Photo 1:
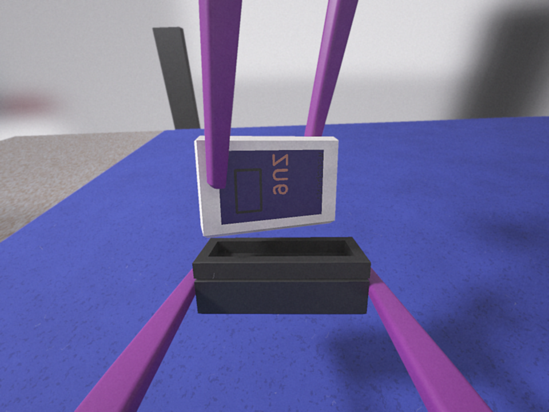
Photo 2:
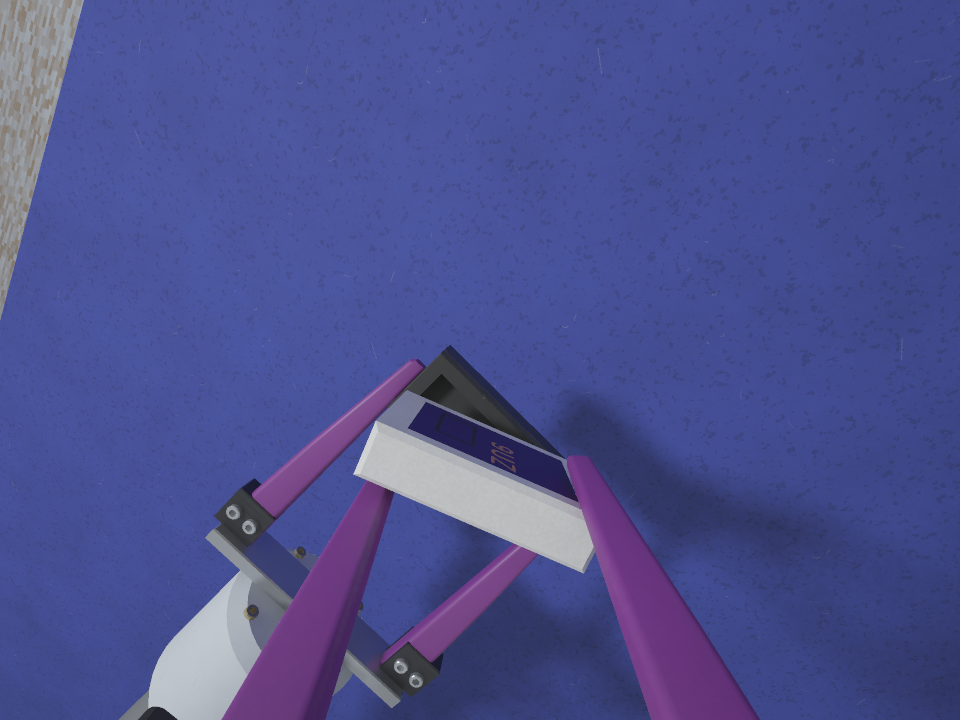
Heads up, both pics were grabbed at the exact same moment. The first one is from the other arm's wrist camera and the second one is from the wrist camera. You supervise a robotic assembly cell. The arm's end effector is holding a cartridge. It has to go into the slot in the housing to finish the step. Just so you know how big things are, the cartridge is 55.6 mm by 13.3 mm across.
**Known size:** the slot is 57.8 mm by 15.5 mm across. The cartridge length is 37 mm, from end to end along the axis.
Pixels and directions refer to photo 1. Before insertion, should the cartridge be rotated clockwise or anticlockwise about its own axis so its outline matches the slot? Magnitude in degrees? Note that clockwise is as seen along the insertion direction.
21° clockwise

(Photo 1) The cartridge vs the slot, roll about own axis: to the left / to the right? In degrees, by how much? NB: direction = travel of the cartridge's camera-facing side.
21° right
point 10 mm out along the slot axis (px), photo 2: [487, 465]
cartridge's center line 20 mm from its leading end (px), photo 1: [269, 179]
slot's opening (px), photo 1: [280, 248]
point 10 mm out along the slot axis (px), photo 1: [280, 225]
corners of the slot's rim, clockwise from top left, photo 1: [217, 241], [345, 240], [354, 255], [207, 256]
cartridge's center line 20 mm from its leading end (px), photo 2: [483, 471]

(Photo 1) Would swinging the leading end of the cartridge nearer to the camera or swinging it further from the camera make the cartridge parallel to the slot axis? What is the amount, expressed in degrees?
2° further

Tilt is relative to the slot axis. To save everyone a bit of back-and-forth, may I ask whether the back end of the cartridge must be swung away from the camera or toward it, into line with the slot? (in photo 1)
Toward
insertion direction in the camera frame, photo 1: [0.02, 0.97, 0.26]

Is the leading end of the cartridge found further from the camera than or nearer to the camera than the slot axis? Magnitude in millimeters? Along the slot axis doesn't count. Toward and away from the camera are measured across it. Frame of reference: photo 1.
3 mm further
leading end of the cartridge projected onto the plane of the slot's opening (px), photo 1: [270, 245]
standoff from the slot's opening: 9 mm
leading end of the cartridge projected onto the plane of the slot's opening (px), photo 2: [486, 437]
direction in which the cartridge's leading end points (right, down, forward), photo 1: [0.01, 0.97, 0.22]
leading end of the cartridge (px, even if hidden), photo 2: [484, 446]

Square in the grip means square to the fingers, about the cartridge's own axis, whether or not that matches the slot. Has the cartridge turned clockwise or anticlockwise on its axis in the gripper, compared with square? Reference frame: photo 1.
clockwise
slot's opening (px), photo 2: [489, 453]
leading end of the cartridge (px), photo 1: [269, 226]

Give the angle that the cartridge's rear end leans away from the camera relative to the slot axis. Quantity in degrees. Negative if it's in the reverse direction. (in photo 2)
-1

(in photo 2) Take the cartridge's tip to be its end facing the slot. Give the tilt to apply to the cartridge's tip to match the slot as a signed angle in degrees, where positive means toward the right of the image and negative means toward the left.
+2°

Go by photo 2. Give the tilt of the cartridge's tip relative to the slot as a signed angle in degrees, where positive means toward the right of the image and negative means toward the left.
-2°
